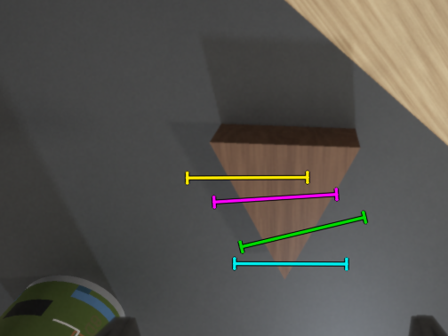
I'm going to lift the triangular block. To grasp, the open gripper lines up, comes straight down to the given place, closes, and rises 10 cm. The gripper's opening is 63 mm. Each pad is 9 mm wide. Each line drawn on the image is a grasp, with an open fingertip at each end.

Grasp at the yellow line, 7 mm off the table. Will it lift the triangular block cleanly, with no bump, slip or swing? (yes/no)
no
